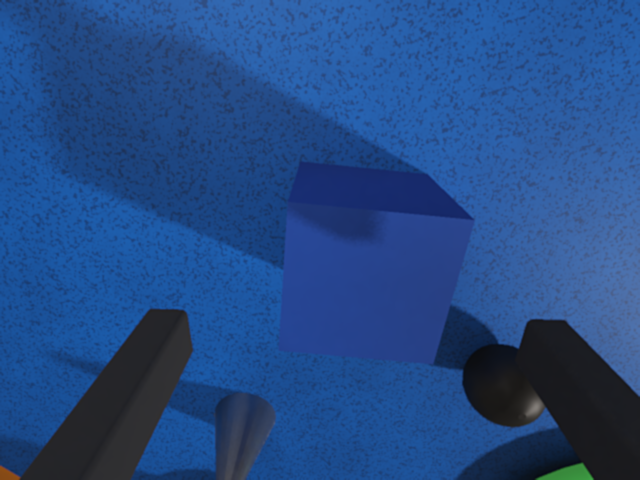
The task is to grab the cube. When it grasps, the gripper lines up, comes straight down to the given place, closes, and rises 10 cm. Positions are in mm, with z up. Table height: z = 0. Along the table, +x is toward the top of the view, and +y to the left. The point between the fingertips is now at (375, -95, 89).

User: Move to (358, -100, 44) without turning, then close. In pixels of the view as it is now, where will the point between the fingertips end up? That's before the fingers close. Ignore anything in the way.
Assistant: (357, 298)

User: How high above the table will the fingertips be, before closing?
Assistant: 44 mm

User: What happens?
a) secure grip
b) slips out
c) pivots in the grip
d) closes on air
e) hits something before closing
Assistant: a

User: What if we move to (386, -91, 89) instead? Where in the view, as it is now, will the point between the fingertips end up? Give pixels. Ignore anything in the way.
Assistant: (340, 303)

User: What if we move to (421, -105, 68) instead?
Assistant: (388, 161)

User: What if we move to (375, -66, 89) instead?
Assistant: (254, 332)

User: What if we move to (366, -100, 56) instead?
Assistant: (360, 296)

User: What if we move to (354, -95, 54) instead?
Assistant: (346, 319)

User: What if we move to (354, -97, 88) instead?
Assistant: (356, 385)

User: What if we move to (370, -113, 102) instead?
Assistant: (424, 380)
